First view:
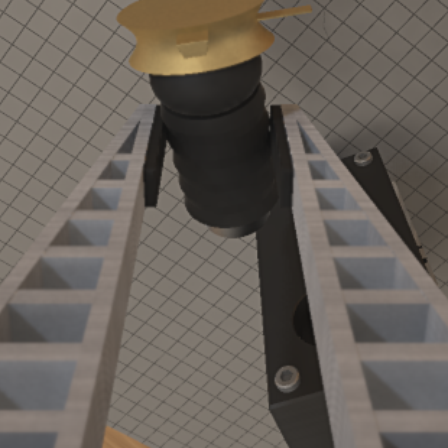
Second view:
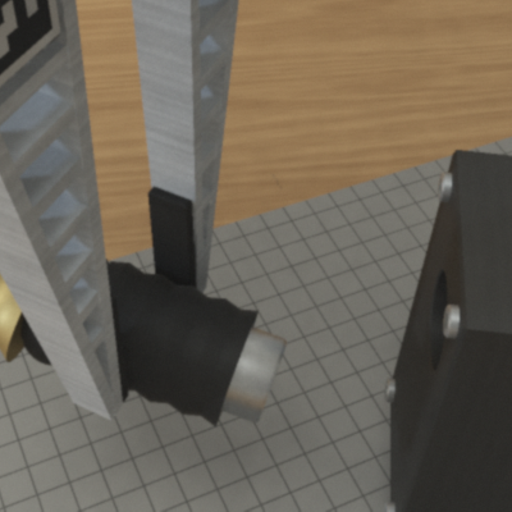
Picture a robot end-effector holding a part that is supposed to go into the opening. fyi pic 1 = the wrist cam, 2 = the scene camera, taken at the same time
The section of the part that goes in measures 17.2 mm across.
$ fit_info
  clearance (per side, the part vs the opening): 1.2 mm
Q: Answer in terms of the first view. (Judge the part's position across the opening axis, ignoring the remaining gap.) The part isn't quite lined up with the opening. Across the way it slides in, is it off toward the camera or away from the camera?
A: away
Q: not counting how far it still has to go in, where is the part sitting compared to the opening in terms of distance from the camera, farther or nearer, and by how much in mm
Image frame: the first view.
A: farther, 10.7 mm
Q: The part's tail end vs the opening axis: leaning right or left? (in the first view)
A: Right
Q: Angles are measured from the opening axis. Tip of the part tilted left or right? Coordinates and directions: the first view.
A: Left
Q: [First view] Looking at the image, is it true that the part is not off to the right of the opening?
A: Yes
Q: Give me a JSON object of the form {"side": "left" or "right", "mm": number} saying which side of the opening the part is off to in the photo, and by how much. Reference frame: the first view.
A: {"side": "left", "mm": 10.9}
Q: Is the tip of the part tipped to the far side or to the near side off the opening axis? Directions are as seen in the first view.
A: Far side
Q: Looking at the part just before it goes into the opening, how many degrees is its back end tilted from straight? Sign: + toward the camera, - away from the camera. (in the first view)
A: +10°
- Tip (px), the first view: [236, 213]
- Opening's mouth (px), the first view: [329, 312]
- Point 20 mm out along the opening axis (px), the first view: [304, 253]
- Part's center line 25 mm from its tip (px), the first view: [219, 134]
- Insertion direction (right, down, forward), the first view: [0.37, 0.85, 0.37]
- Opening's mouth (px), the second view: [437, 320]
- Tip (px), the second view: [272, 381]
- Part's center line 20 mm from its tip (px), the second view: [177, 345]
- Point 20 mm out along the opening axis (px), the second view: [337, 309]
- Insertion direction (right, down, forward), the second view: [0.99, 0.11, 0.00]
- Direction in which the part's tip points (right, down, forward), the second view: [0.94, 0.34, -0.05]
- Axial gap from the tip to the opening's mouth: 31.1 mm
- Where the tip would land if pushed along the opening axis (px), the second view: [431, 399]
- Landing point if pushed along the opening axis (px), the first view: [278, 302]
